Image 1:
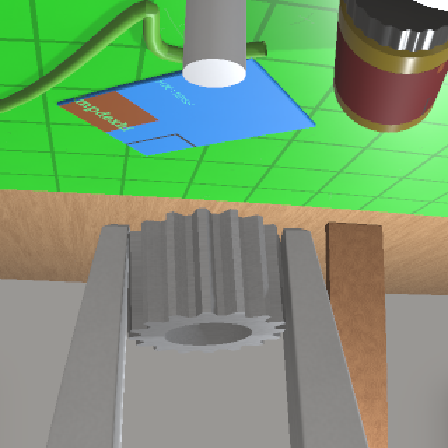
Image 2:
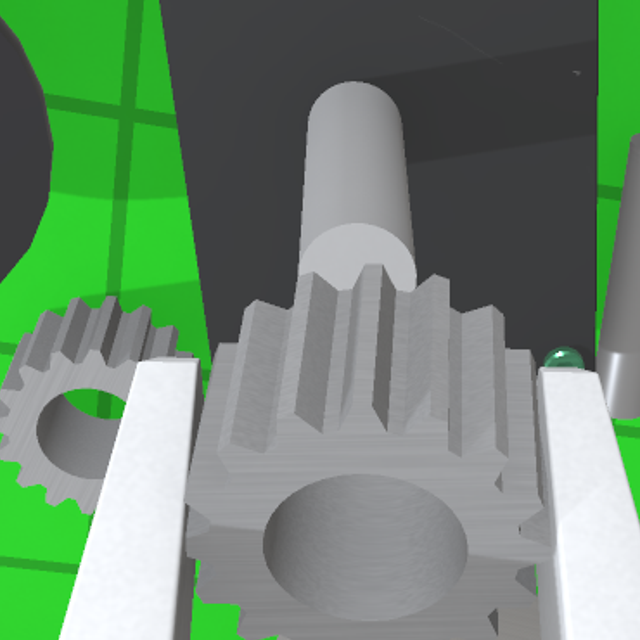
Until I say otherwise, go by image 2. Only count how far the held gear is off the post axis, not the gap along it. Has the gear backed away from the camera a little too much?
No

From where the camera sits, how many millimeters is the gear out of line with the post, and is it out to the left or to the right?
1.6 mm, to the right

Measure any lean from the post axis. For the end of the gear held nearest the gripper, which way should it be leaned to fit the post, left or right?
right

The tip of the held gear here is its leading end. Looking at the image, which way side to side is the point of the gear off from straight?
Right

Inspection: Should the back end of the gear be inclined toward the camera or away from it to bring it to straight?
The back end should be inclined 9.2° toward the camera.

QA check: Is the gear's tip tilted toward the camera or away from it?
The tip is tilted 9.2° toward the camera.
